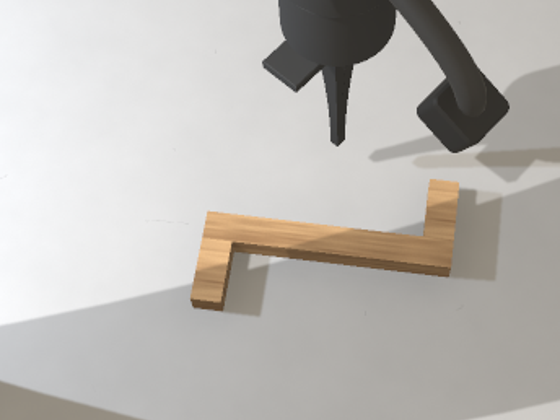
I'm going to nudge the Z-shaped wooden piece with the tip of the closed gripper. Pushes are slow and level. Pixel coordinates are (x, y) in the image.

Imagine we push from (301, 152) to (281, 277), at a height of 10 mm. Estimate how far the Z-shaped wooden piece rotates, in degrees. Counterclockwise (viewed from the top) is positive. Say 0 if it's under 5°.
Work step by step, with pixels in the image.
In the image, it goes mostly down.
The center of mass is at (328, 244).
The push's line passes left of the center of mass.
Pushing down, left of the center of mass, turns it counterclockwise.
Answer: 25
